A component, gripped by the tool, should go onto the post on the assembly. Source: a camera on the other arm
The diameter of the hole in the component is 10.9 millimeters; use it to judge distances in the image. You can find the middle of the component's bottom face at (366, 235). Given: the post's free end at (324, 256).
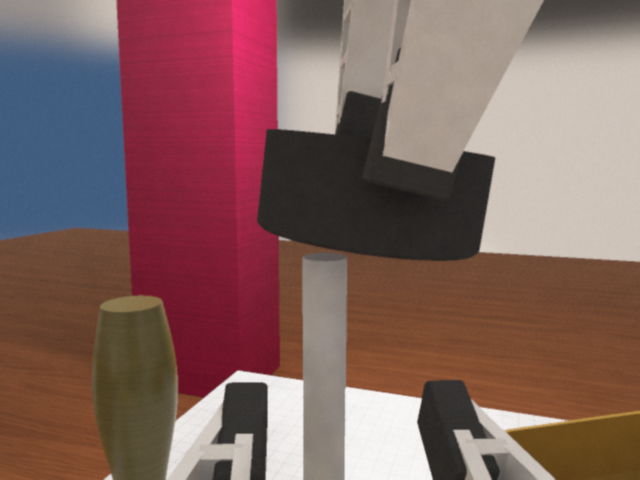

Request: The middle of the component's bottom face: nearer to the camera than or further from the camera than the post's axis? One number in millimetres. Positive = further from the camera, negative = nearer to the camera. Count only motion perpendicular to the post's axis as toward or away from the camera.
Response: -1
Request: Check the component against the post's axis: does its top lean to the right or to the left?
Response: Right
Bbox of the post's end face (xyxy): [302, 252, 347, 261]
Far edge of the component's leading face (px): (362, 222)
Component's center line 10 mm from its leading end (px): (372, 190)
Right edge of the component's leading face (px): (475, 249)
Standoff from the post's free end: 5 mm
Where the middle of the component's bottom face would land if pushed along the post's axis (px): (365, 257)
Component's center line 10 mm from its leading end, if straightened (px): (366, 190)
